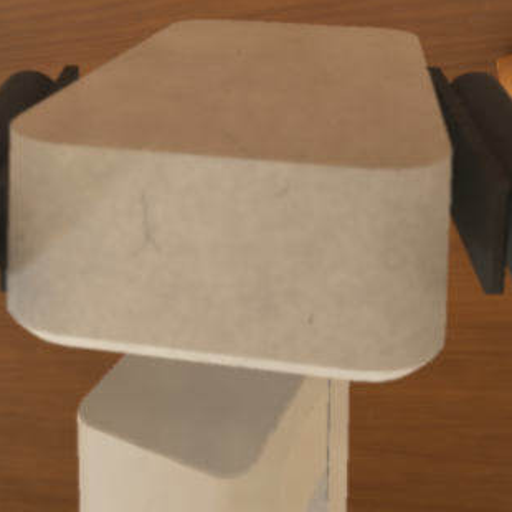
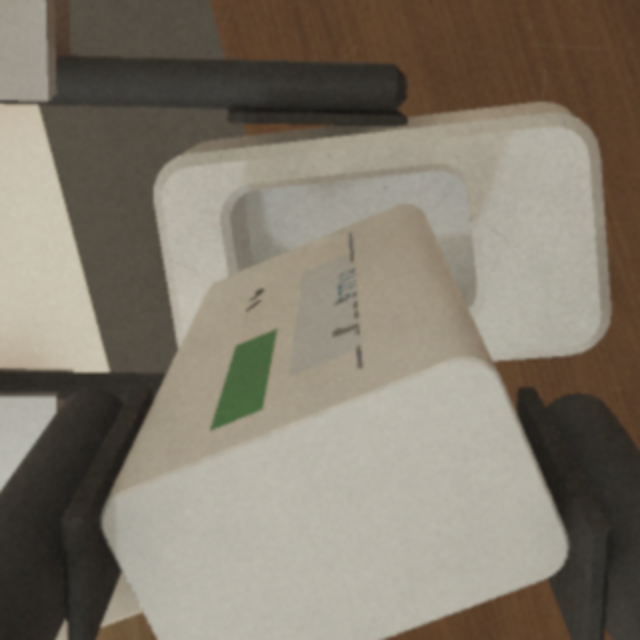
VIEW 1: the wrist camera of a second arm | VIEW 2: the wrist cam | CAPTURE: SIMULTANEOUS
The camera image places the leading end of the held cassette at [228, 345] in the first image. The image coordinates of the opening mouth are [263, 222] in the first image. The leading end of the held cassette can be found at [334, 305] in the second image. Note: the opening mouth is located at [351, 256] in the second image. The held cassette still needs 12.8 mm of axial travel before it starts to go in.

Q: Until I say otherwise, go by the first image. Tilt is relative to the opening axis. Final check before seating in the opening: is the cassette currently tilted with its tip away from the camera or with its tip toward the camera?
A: It is tilted with its tip 6° toward the camera.

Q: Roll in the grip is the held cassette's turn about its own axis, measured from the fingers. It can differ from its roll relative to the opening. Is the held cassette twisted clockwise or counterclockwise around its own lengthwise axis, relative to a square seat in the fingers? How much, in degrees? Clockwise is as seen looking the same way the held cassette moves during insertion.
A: 24° counterclockwise

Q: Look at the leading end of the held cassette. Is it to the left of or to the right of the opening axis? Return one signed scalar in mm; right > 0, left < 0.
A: -3.4

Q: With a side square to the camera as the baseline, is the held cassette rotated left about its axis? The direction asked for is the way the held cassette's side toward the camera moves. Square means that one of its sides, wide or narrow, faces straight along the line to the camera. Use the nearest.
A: yes

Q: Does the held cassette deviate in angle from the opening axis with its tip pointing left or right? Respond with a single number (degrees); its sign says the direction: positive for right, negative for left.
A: -1

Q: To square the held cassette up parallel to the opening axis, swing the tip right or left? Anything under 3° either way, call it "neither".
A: neither

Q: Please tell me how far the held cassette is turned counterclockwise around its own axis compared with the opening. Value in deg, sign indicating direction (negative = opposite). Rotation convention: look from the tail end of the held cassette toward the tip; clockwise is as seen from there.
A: 16

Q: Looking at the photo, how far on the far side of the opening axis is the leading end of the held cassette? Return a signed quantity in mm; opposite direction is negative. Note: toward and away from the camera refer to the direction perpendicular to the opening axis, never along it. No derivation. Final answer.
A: -1.1

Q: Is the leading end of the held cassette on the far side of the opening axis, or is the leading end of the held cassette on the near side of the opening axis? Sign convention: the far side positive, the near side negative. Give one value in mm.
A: -1.1
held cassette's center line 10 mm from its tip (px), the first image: [228, 431]
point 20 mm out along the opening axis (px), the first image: [258, 406]
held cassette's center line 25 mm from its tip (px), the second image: [333, 372]
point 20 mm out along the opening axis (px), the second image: [337, 297]
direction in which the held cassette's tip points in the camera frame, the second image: [0.04, -0.20, 0.98]
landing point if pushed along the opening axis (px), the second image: [343, 278]
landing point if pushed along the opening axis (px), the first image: [231, 225]

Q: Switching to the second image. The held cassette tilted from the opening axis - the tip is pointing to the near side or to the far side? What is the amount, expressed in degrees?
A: 3° to the far side

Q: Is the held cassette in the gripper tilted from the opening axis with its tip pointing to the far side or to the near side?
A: far side

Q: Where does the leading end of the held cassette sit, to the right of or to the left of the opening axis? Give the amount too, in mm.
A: 0.1 mm left
